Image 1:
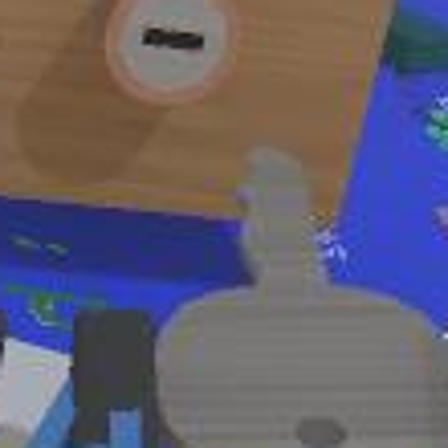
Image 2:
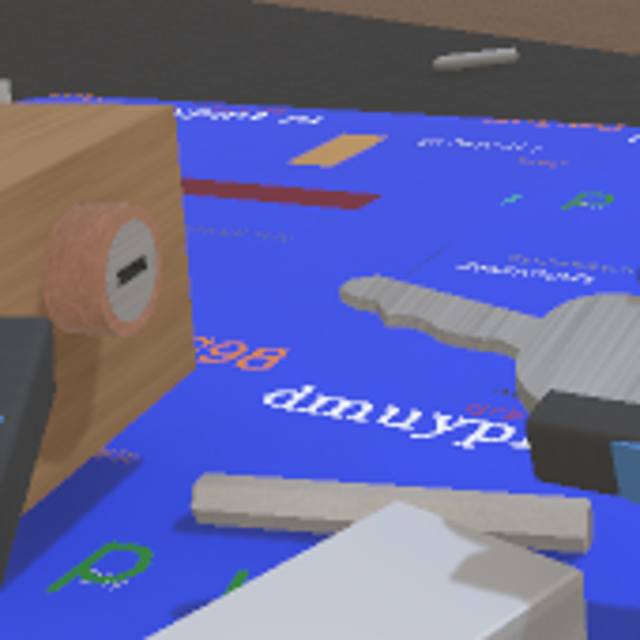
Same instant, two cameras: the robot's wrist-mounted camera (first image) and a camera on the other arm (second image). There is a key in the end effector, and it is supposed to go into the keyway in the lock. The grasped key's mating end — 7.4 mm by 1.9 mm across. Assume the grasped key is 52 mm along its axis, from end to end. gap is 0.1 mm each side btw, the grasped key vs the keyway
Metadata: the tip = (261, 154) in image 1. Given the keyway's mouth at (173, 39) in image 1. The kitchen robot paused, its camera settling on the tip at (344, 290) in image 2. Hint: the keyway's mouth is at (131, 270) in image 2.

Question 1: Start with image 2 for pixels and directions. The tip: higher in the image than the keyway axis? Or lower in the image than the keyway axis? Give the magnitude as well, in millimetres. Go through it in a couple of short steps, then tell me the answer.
Tip at (344, 290), keyway at (131, 270)
Gap along the axis ≈ 28.7 mm
Pushed straight in, it lands at (145, 278)
Its miss has a component of 7.5 px toward the bottom of the picture
Scale that way ≈ 7.66 px/mm
Offset = 7.5 / 7.66 = 1.0 mm
=> 1.0 mm lower
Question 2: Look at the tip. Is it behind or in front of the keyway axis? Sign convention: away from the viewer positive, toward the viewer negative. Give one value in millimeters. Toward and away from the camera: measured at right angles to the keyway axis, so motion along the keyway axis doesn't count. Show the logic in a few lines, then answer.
Image 2: tip at (344, 290), keyway at (131, 270)
Image 1: tip at (261, 154), keyway at (173, 39)
Let g be the gap along the axis, d the offset away from image 2's camera, and s the offset downward in image 2
s ≈ 1.0 mm
In image 2 it looks 27.1 mm out along the axis: 0.88 g + 0.48 d = 27.1
In image 1 it looks 15.3 mm out along the axis: 0.4 g + 0.83 d + 0.39 s = 15.3
Solving: g = 28.5 mm, d = 4.2 mm
=> +4.2
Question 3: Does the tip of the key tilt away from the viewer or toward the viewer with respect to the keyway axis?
away
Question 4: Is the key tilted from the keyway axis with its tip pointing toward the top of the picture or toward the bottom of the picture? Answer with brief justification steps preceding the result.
Tip at (344, 290)
30 mm back along its center line: (562, 350)
If it were straight, that would be at (574, 304)
The difference has a component of 46.0 px toward the bottom of the picture
At about 8.52 px/mm, that's 46.0 / 8.52 = 5.4 mm
Its tail end leans asin(5.4 / 30) = 10° that way, so its tip points toward the top of the picture
=> up
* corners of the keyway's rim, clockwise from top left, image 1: (145, 26), (205, 35), (201, 51), (141, 44)
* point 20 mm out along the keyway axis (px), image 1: (214, 100)
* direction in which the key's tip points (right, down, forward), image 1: [-0.07, -0.37, 0.93]
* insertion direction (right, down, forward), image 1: [-0.24, -0.27, 0.93]
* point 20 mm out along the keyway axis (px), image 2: (270, 278)
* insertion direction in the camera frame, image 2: [-0.93, 0.03, 0.36]
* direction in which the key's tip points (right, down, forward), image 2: [-0.87, -0.13, 0.48]
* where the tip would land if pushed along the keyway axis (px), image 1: (196, 60)
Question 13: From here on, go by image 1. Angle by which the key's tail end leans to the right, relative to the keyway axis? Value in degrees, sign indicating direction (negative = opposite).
-10
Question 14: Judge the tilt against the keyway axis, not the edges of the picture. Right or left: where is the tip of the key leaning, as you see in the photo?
right
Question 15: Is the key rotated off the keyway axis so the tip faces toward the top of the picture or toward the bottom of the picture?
up
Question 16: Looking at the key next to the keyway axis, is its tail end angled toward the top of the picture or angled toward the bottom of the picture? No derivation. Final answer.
down
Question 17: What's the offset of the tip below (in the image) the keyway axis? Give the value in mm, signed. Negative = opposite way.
+3.0
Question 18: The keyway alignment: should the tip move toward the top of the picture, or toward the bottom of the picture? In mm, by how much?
3.0 mm up
